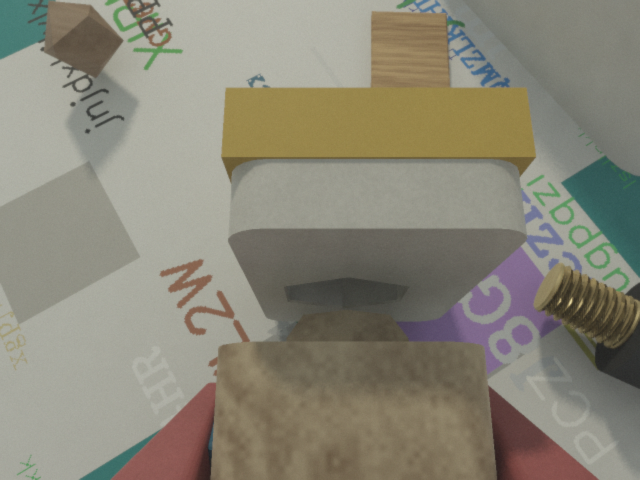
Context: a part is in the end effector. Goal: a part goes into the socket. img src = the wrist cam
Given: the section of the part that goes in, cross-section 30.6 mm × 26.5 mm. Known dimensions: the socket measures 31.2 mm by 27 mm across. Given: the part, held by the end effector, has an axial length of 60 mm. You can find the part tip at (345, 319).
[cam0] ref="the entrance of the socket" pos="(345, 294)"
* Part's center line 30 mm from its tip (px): (347, 457)
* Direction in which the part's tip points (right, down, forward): [0.00, -0.95, 0.32]
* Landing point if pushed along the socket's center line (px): (345, 294)
